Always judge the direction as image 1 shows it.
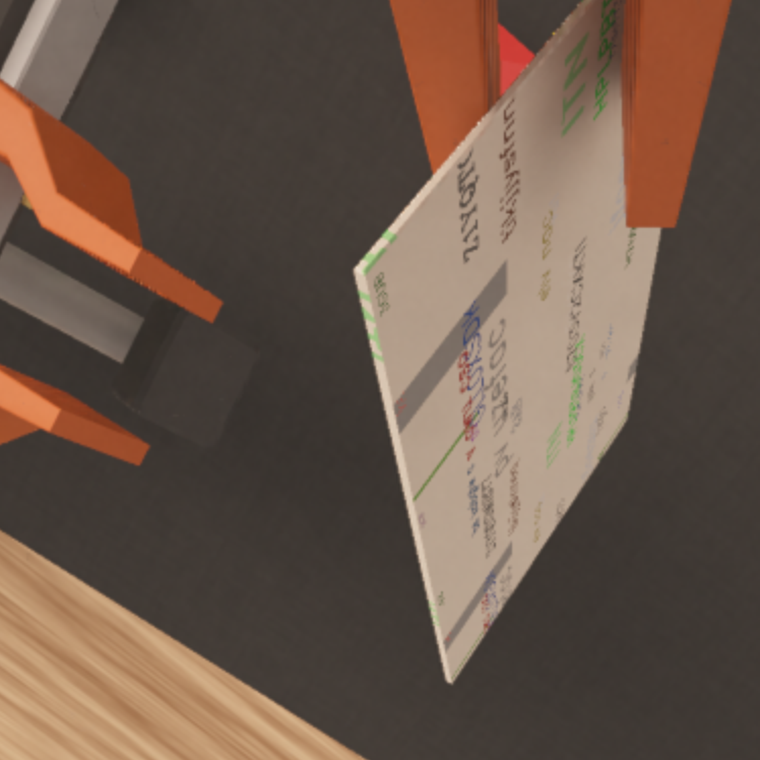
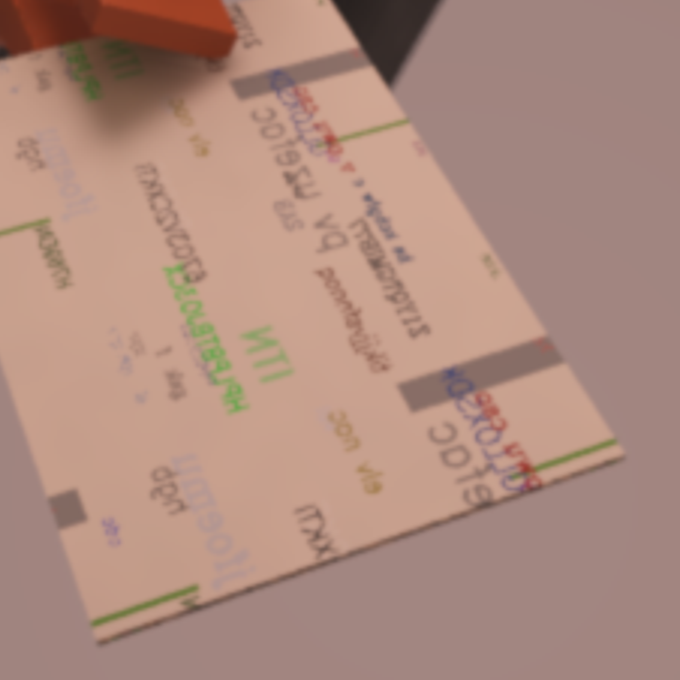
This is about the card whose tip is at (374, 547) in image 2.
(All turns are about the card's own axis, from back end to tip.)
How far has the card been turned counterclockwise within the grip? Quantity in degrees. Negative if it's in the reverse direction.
-30
